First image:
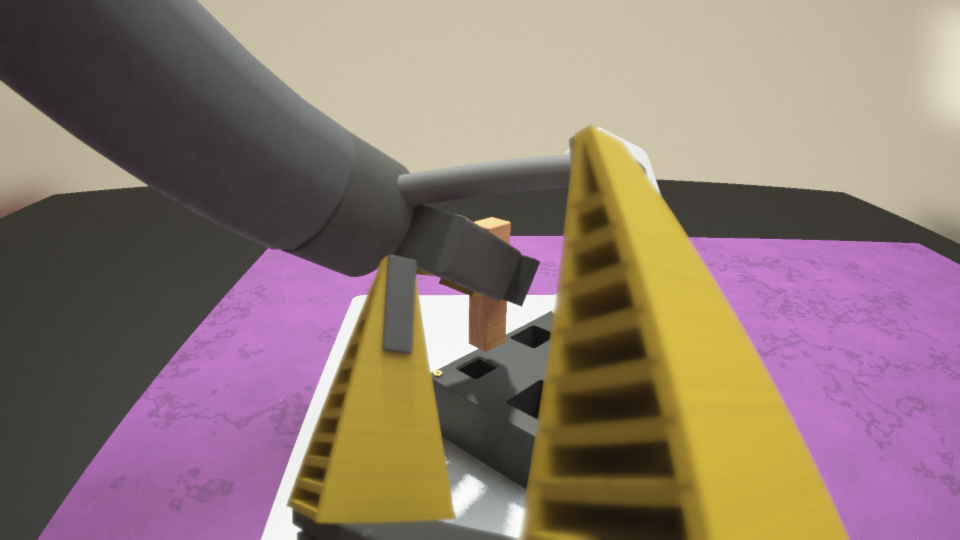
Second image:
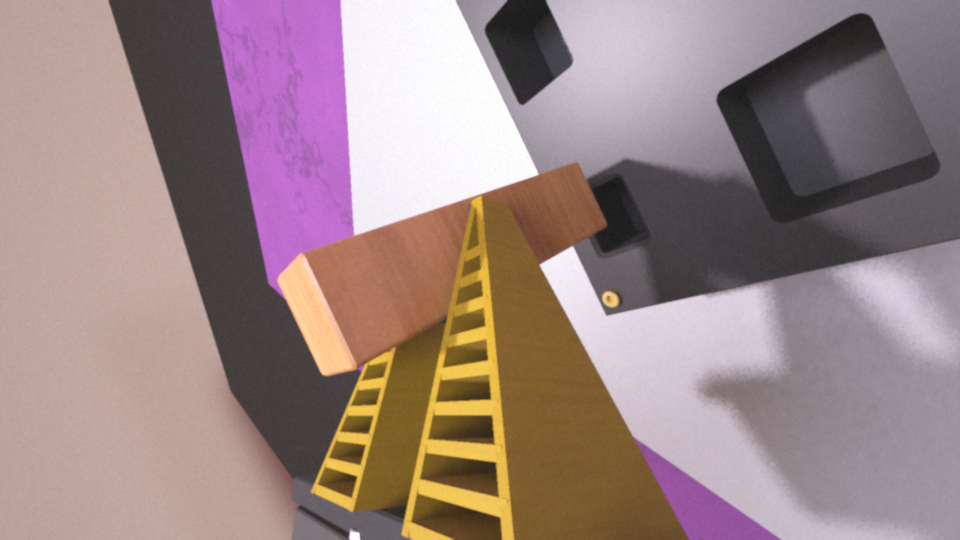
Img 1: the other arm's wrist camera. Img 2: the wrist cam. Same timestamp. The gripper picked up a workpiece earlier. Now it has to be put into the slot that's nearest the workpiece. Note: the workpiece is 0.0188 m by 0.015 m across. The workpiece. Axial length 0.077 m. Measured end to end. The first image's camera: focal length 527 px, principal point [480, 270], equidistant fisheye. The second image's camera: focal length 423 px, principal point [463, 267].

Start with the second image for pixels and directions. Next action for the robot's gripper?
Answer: Shift the workpiece 8.3 mm toward the bottom of the picture. Then guide it straight in.
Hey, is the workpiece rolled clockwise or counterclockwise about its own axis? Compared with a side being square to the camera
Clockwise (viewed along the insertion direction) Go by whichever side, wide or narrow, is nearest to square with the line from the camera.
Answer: counterclockwise
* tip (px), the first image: [486, 342]
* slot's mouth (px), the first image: [477, 367]
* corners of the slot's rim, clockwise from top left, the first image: [457, 368], [479, 356], [497, 365], [475, 378]
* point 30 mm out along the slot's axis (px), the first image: [478, 324]
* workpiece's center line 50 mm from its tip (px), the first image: [489, 266]
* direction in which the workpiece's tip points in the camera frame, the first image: [-0.02, 0.93, 0.36]
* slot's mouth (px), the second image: [609, 217]
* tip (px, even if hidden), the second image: [571, 204]
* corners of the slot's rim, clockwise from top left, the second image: [573, 198], [617, 176], [647, 239], [601, 255]
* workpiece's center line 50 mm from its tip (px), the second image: [436, 264]
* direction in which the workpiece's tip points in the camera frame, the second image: [0.69, -0.33, 0.64]
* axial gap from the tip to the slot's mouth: 14.0 mm
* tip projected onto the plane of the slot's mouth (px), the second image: [596, 192]
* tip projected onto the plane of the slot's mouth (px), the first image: [486, 362]
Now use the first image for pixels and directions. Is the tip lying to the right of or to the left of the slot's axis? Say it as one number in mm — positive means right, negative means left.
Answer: 5.5
